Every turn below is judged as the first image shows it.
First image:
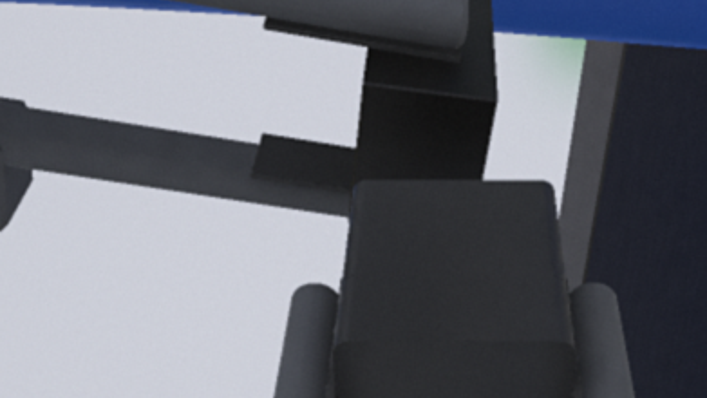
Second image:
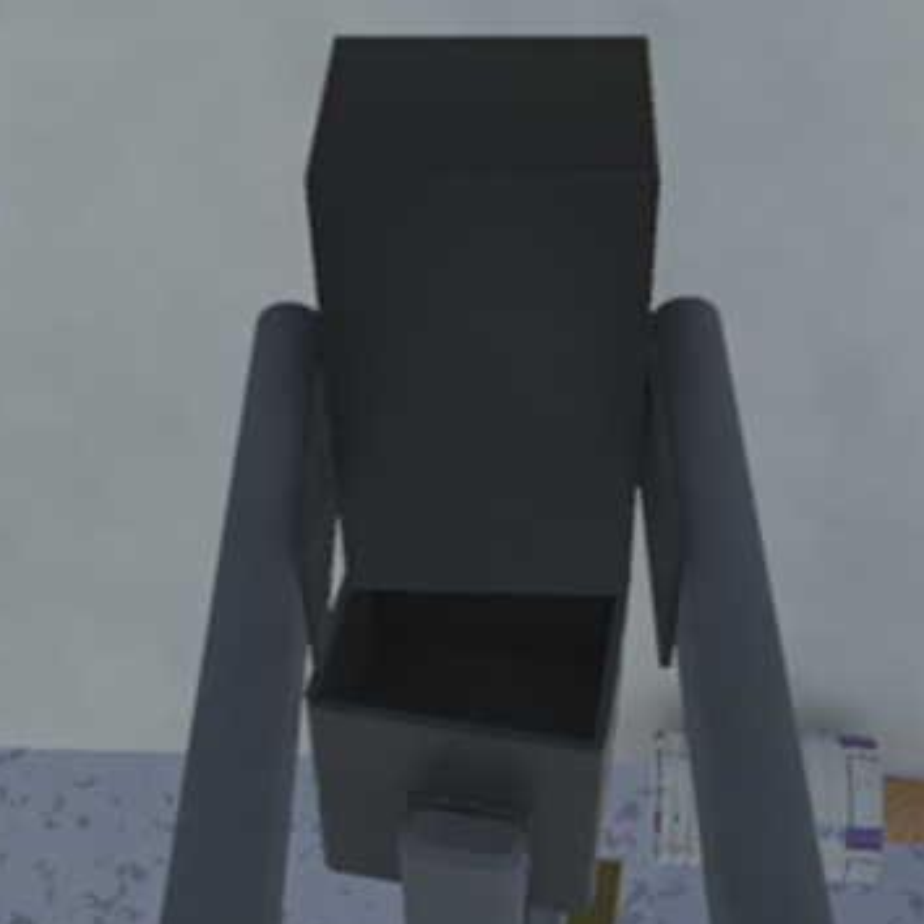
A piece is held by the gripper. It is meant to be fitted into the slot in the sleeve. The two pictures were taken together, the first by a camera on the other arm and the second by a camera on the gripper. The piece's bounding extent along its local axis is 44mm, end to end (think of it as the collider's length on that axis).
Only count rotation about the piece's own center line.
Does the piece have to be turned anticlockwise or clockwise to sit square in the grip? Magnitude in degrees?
Clockwise, 2°
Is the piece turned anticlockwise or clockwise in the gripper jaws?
Anticlockwise
